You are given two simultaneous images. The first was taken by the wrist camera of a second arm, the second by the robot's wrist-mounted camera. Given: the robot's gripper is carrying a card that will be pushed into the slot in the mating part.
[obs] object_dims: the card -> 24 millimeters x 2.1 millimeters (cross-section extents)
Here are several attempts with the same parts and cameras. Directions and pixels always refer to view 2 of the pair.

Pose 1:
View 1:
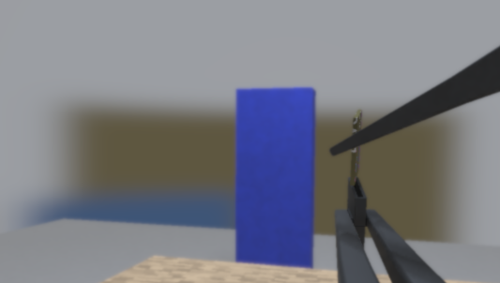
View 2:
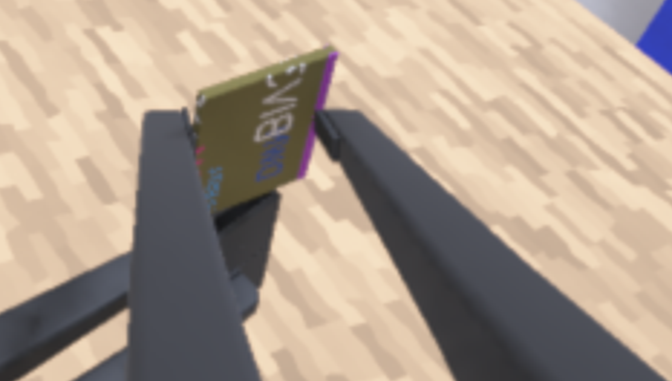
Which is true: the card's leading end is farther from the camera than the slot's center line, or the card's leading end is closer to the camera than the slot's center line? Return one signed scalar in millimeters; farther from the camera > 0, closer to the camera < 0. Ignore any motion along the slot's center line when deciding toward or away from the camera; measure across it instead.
+5.2
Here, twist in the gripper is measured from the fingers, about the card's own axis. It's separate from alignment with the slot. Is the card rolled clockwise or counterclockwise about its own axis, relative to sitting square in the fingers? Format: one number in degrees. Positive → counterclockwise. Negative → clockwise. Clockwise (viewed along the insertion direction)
+25.1
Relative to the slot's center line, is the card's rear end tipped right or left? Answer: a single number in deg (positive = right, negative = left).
+1.0
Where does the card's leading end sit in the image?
[243, 196]

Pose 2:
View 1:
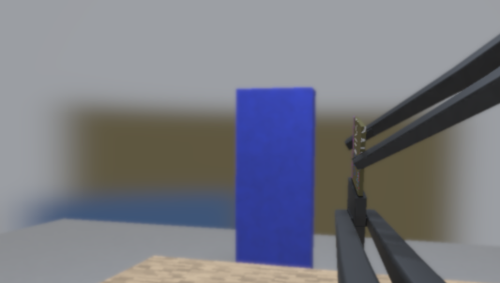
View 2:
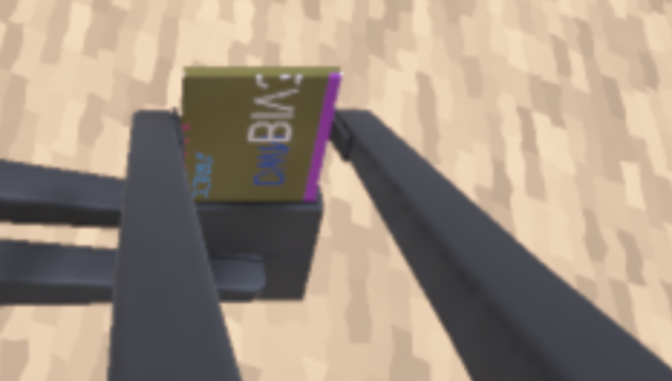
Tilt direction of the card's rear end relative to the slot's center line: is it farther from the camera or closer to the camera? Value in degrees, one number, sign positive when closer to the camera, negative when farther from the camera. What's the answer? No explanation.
0.0
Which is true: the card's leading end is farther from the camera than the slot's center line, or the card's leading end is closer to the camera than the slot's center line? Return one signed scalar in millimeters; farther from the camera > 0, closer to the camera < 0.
0.0
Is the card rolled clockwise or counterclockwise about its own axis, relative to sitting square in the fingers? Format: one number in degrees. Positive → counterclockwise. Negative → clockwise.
0.0
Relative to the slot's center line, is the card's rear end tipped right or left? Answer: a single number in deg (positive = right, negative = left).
0.0
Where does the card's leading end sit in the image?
[243, 196]
